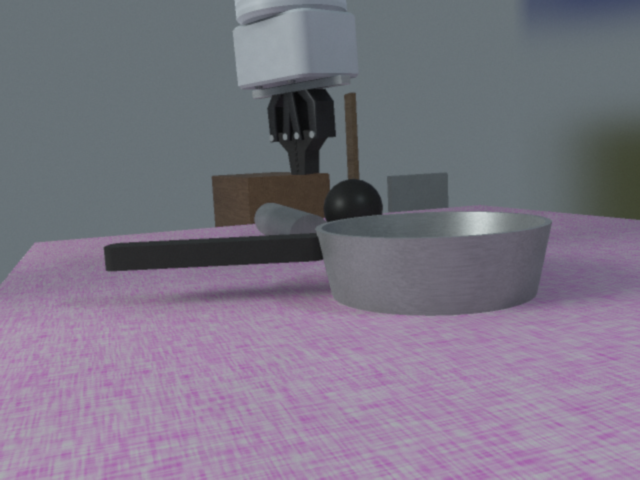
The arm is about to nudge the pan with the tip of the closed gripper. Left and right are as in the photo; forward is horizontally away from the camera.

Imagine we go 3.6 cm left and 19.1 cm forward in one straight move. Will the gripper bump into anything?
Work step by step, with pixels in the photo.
Path of the gripper's tip: (305, 174) to (274, 170)
Height above the table: 7.2 cm to 7.2 cm
Nothing is in the way.
Answer: No
